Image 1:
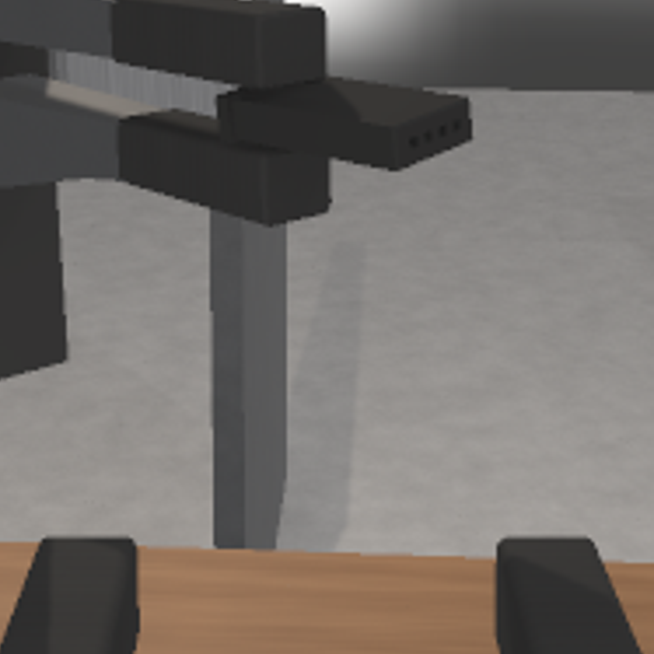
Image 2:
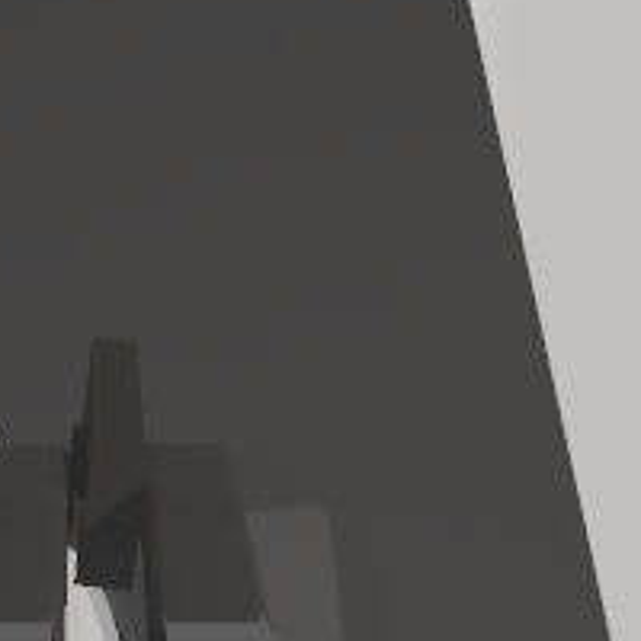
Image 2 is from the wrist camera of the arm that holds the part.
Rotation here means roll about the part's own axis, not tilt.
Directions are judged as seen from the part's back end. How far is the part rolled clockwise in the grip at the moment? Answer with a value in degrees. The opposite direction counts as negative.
+6.9

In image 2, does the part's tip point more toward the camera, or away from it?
Away
